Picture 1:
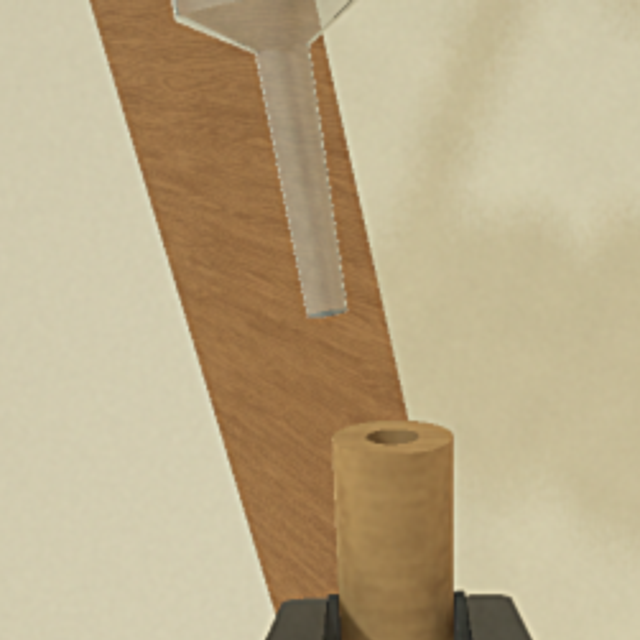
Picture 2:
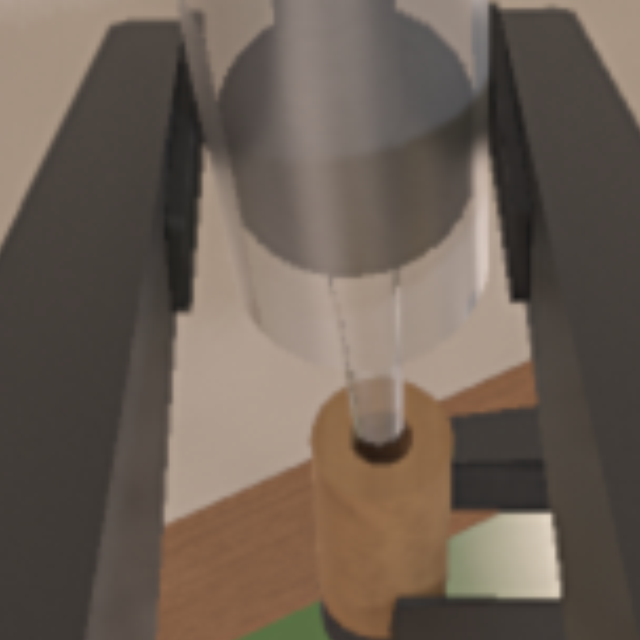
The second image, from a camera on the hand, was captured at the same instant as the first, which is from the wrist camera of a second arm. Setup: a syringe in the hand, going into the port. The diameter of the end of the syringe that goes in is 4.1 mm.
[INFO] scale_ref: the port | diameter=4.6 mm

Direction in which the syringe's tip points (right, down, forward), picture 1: [0.15, 0.92, 0.37]
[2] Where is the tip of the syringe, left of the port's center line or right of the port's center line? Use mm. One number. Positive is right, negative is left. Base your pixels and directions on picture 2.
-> 0
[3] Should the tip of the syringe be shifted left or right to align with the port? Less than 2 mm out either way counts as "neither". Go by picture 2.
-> neither
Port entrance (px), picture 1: (392, 436)
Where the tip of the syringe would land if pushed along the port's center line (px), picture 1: (332, 437)
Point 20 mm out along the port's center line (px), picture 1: (386, 184)
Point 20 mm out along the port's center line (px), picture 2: (379, 270)
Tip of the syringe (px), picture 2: (378, 420)
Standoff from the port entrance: 10 mm
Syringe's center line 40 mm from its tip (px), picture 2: (342, 84)
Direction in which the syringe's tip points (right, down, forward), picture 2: [0.05, 0.59, 0.81]
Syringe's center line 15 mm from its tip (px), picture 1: (293, 114)
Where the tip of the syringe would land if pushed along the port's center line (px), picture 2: (379, 500)
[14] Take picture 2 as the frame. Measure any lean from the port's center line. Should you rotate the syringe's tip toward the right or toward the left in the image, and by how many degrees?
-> Toward the left, 2°
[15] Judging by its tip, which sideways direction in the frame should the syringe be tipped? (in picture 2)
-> Left
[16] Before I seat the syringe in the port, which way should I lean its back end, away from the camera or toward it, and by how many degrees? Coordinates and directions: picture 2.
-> Away from the camera, by 8 degrees.
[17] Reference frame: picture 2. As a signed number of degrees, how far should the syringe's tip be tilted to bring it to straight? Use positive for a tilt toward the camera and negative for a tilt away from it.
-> +8°
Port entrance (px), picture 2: (381, 437)
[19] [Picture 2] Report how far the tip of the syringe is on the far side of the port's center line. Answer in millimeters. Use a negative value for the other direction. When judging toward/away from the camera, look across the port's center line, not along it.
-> -5
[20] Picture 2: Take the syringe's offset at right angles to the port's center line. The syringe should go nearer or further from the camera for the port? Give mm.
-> Further, 5 mm.
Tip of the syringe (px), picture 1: (327, 313)
